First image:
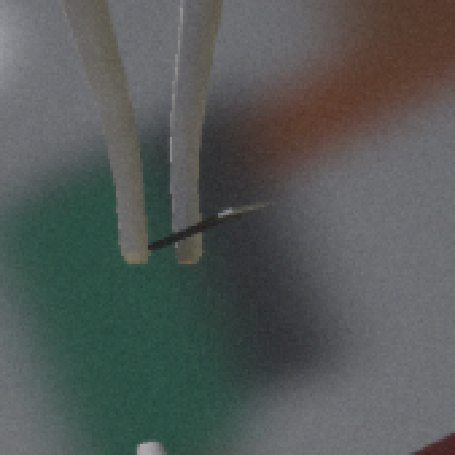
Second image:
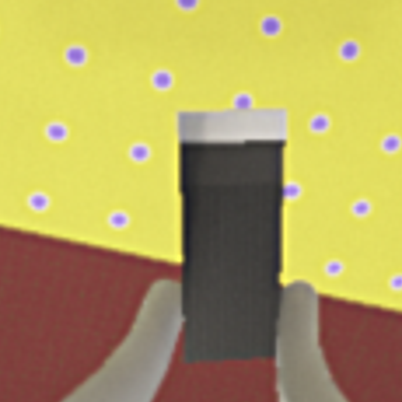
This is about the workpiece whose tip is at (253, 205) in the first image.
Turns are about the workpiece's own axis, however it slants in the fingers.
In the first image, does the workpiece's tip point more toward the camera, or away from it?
Toward
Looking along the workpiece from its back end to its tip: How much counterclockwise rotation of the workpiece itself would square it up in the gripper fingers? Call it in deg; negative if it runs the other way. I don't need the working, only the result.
10.2
